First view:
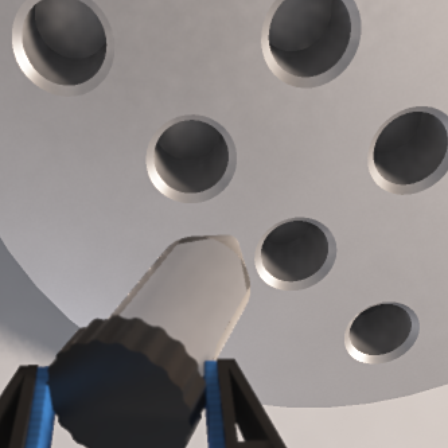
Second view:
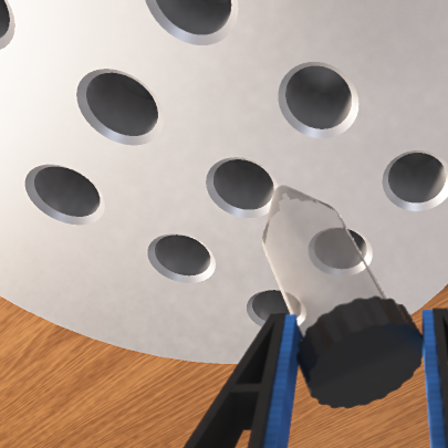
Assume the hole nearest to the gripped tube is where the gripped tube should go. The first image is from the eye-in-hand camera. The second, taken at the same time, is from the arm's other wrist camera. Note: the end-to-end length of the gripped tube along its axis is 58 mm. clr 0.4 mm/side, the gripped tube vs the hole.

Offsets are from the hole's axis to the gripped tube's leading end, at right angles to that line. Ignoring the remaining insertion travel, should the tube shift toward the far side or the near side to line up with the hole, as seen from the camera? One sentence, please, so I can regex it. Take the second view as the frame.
It should shift toward the near side.
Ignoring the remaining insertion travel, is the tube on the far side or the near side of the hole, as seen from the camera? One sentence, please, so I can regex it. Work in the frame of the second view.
It is on the far side.
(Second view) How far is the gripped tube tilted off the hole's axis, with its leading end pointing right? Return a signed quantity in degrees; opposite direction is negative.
-21
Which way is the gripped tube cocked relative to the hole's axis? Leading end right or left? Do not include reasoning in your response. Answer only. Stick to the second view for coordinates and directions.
Left
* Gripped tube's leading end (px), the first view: (228, 245)
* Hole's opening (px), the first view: (191, 160)
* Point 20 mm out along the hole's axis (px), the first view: (195, 193)
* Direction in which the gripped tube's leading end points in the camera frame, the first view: [0.31, -0.57, 0.76]
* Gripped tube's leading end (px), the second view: (283, 193)
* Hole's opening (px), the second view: (318, 101)
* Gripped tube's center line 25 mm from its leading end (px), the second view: (314, 257)
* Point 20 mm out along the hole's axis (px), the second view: (314, 136)
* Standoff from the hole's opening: 47 mm
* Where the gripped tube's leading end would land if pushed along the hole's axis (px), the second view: (299, 102)
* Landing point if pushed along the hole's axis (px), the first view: (213, 159)
